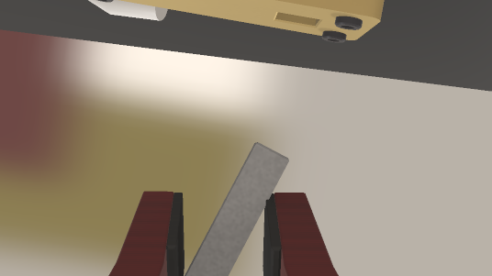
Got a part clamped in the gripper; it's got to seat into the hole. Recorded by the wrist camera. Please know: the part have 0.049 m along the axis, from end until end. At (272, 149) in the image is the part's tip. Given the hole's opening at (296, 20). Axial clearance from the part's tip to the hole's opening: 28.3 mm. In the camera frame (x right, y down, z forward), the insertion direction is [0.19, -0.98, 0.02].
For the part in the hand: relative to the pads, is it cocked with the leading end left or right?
Right
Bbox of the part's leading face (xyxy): [257, 142, 288, 157]
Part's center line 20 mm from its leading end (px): (229, 231)
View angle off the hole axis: 78°
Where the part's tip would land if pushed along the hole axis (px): (296, 21)
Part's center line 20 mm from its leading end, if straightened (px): (255, 241)
